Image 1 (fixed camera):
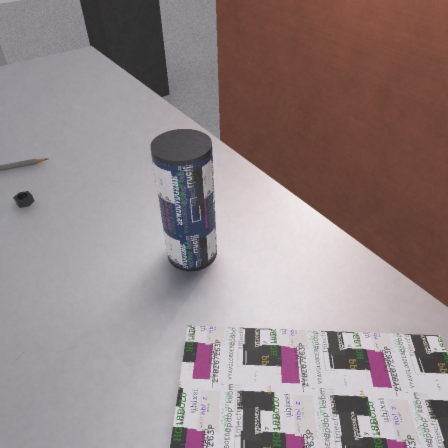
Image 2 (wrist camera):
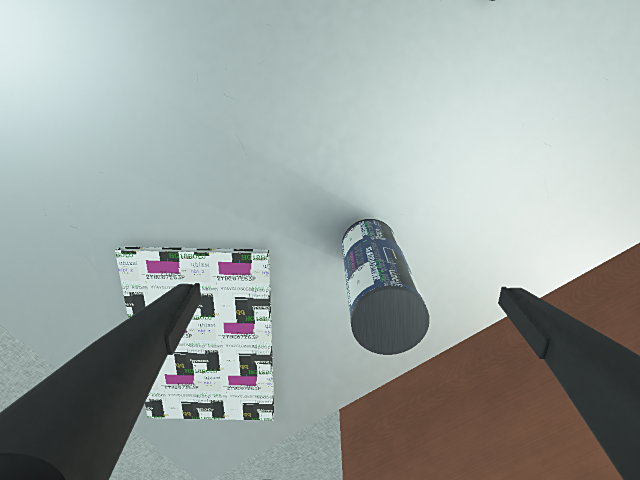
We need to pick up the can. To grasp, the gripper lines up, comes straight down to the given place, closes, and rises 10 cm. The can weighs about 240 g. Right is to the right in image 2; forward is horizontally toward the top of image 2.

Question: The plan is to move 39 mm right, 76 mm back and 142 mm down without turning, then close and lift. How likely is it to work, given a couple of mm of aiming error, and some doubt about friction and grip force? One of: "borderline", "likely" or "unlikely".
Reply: borderline
